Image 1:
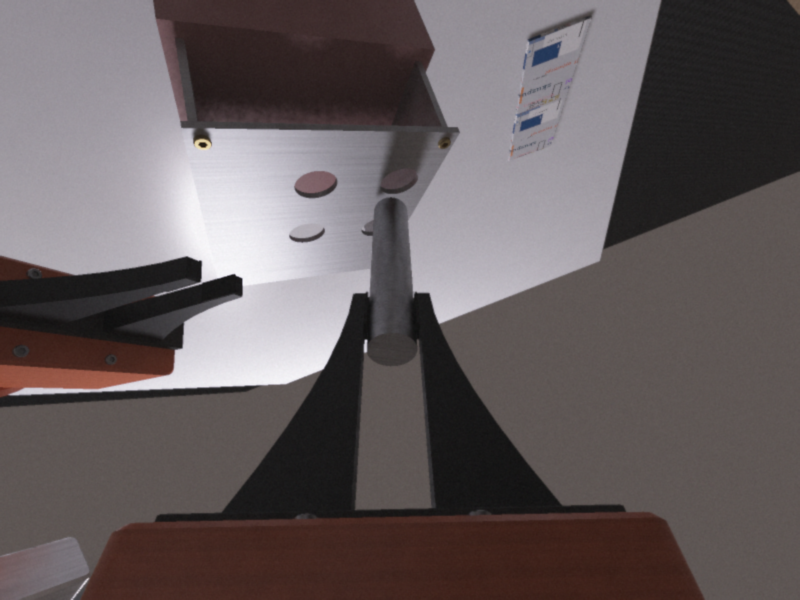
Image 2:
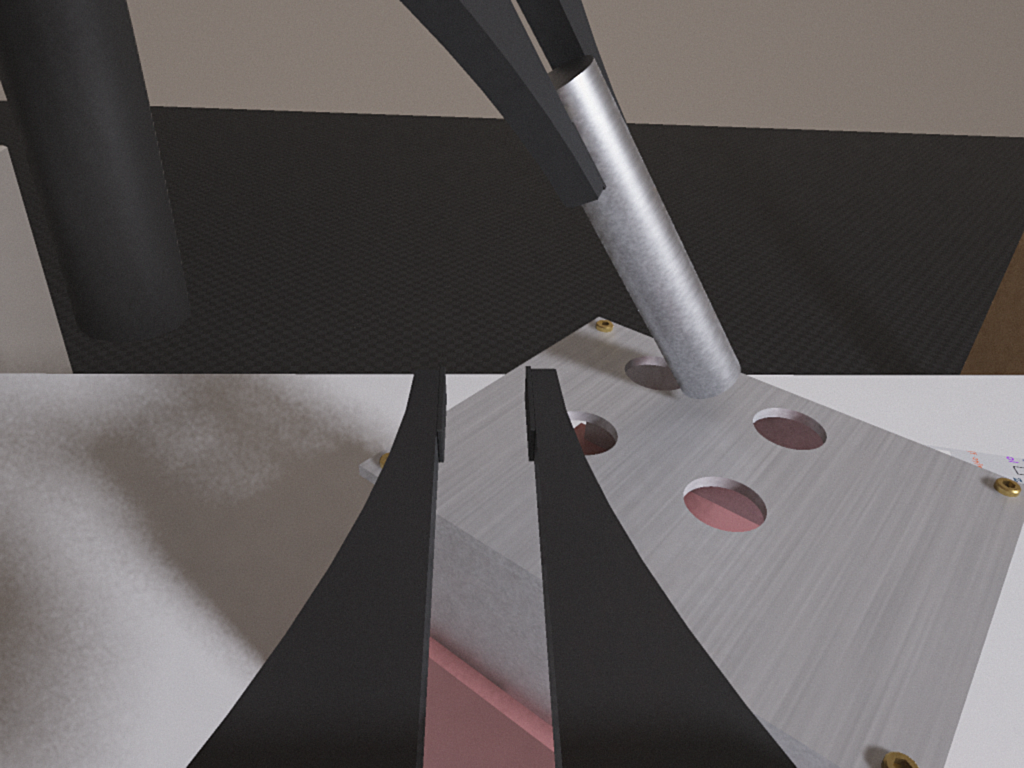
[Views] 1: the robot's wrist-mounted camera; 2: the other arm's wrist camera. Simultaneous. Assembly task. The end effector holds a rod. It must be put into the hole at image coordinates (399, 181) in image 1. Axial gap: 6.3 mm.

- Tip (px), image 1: (390, 212)
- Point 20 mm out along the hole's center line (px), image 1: (411, 217)
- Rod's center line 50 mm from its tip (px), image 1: (391, 272)
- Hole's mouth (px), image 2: (657, 372)
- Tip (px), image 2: (710, 377)
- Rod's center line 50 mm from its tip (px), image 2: (636, 232)
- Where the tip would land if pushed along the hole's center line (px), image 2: (705, 395)
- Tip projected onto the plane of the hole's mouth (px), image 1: (387, 202)

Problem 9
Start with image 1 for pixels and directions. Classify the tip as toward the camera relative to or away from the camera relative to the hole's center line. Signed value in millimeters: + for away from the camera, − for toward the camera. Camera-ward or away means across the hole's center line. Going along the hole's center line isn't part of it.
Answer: 14

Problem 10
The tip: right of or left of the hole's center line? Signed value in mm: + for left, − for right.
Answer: 9

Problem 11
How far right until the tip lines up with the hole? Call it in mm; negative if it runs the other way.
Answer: 9

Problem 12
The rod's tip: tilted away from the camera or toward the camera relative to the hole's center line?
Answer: Away

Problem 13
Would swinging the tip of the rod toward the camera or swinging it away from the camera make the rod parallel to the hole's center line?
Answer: Toward
